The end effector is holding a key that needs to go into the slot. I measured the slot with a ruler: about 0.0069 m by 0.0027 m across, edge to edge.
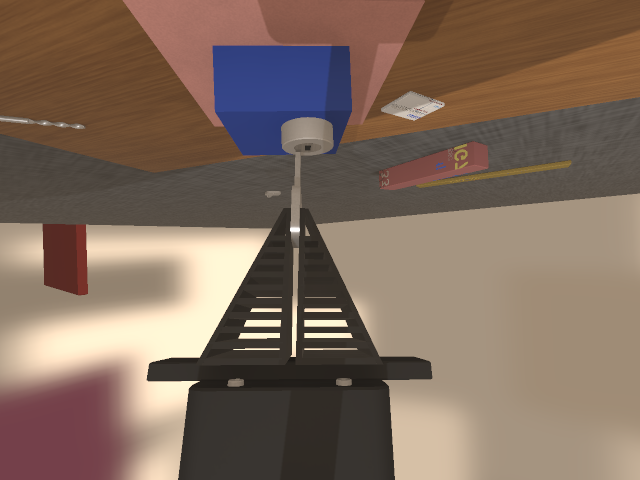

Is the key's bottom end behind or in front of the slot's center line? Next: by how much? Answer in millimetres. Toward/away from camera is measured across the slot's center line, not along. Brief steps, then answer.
Tip at (298, 150), slot at (307, 147)
Gap along the axis ≈ 0.5 mm
Pushed straight in, it lands at (298, 149)
Its miss has a component of 1.5 px away from the viewer
Scale that way ≈ 0.72 px/mm
Offset = 1.5 / 0.72 = 2.1 mm
=> behind, 2.1 mm
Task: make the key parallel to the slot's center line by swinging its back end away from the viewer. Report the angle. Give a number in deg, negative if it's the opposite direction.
16
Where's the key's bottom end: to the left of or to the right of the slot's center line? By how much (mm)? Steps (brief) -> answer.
Tip at (298, 150), slot at (307, 147)
Gap along the axis ≈ 0.5 mm
Pushed straight in, it lands at (298, 149)
Its miss has a component of 9.5 px to the left
Scale that way ≈ 2.18 px/mm
Offset = 9.5 / 2.18 = 4.4 mm
=> left, 4.4 mm
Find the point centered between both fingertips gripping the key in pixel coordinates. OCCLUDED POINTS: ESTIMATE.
(296, 215)
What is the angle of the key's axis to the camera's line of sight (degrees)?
56°
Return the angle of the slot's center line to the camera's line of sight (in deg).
71°
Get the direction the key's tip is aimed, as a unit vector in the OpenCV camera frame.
[0.00, -0.96, 0.29]
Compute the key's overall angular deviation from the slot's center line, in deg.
16°
